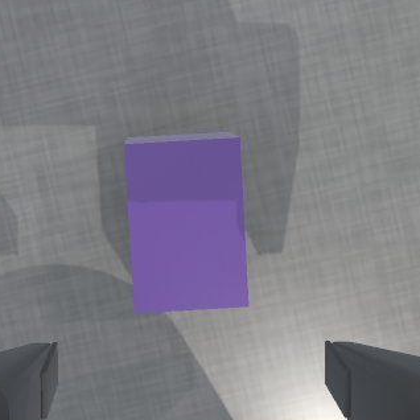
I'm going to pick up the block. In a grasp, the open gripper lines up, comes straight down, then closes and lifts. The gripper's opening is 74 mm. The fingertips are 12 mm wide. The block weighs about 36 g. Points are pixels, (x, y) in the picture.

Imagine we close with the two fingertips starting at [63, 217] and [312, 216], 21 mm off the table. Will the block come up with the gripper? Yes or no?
Yes
